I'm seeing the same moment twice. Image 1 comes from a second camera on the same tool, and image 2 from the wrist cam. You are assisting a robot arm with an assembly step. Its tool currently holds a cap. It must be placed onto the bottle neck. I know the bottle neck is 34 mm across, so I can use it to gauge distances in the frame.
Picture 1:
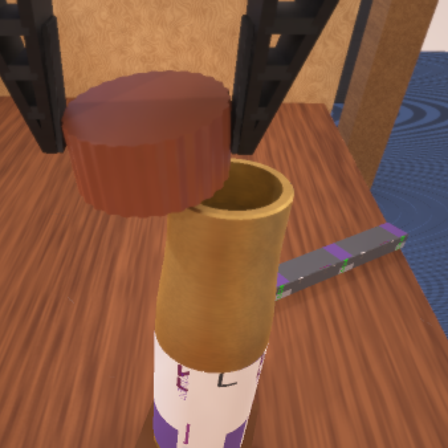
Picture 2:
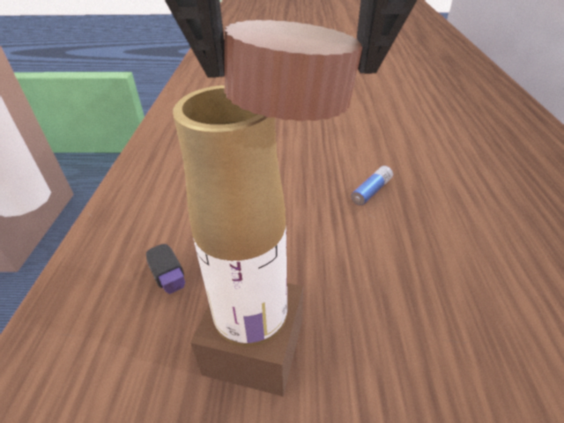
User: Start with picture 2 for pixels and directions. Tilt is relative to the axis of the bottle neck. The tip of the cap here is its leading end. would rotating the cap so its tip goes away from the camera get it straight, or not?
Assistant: yes

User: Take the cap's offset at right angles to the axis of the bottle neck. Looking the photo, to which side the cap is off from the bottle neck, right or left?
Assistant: Right

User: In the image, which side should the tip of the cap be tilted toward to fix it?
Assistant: Right
